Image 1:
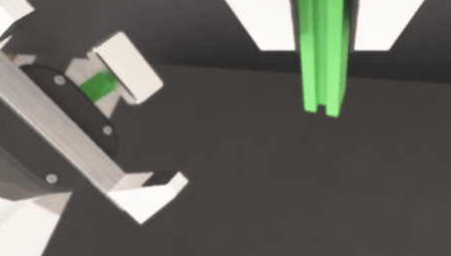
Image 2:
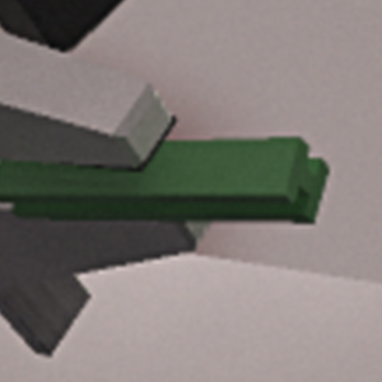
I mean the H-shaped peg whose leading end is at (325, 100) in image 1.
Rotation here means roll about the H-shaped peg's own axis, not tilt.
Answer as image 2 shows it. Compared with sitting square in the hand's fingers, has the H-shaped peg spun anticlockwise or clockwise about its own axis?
Anticlockwise
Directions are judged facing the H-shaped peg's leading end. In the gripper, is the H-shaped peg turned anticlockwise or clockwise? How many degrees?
Anticlockwise, 14.1°
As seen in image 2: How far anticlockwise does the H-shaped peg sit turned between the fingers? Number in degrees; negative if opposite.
14.1
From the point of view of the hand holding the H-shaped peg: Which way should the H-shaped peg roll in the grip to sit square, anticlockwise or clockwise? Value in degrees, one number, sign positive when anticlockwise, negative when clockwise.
14.1
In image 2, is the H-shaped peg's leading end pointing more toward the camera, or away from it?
Toward
